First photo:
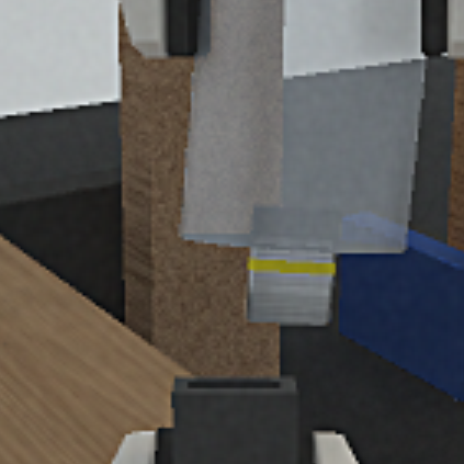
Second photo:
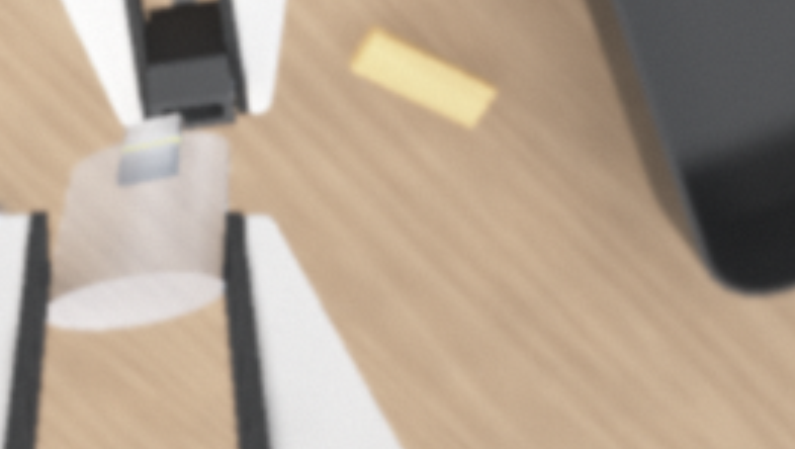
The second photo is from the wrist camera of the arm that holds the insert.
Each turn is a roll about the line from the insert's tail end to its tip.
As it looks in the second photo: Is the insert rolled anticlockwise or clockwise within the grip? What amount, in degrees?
20° anticlockwise
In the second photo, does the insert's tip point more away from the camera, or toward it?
away
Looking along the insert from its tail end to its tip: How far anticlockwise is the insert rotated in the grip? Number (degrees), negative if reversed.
20
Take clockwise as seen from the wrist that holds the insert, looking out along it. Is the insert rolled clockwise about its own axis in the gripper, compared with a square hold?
no
